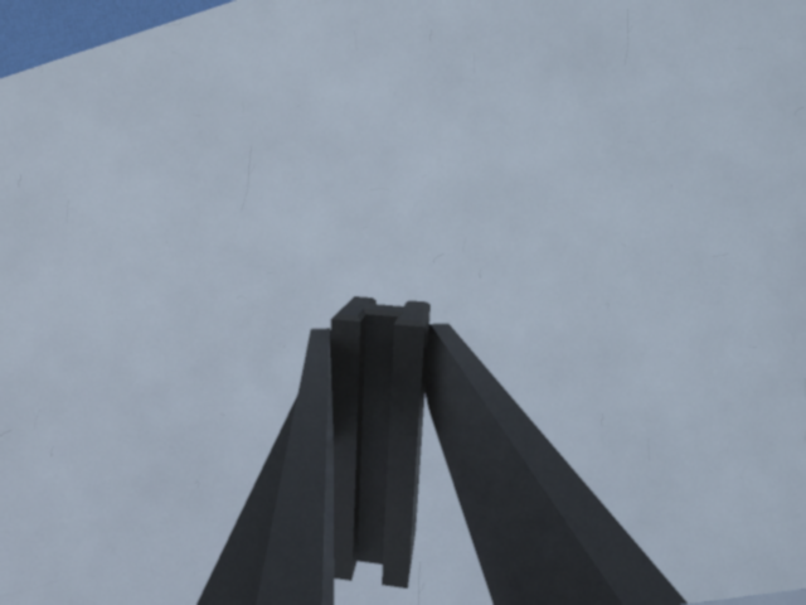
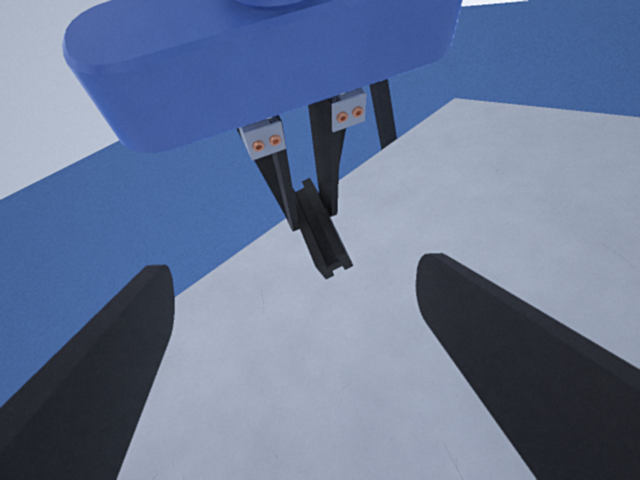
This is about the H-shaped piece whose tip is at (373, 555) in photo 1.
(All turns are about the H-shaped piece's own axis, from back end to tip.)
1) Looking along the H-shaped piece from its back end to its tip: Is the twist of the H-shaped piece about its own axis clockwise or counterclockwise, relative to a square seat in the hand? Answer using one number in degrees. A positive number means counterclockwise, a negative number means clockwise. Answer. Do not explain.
-15
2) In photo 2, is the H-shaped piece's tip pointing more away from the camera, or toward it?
toward
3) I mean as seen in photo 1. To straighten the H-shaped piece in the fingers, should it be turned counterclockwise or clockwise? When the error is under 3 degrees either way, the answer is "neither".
counterclockwise
